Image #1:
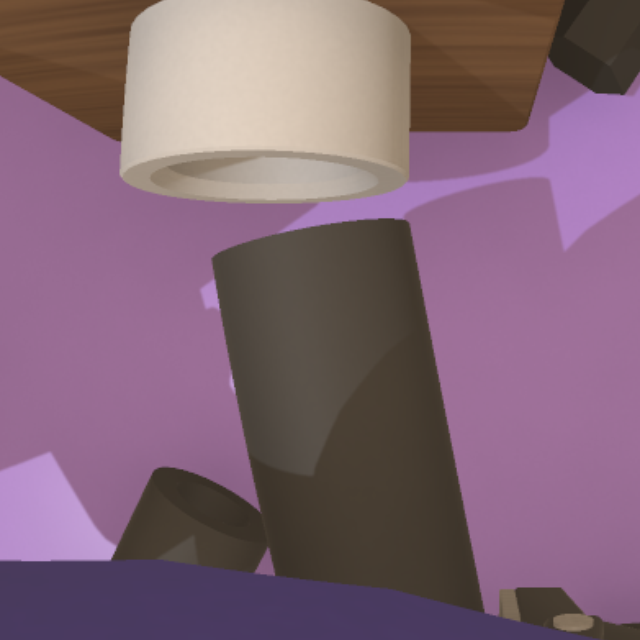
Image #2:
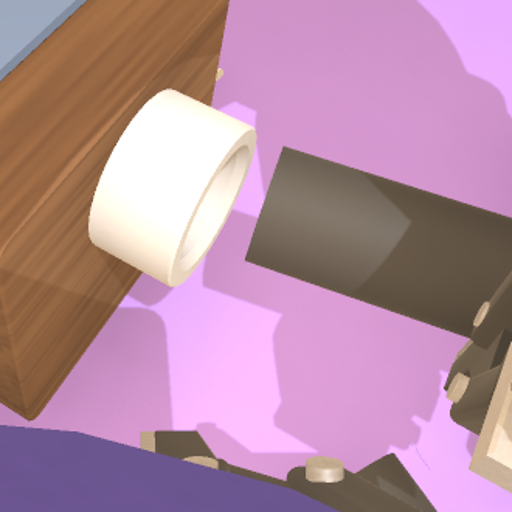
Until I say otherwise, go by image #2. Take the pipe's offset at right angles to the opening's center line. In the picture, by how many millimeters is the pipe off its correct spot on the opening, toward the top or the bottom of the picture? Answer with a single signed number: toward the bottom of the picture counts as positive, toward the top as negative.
-5 mm
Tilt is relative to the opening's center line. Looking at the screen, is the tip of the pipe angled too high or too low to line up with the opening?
Too low
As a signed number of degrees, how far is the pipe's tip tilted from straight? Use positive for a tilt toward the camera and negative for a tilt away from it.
+7.0°
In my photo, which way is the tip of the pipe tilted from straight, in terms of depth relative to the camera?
Toward the camera
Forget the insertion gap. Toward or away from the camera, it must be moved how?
Toward the camera
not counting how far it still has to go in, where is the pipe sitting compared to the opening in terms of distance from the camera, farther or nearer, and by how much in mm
farther, 3 mm
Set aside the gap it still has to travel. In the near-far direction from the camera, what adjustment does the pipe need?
Move it nearer the camera.
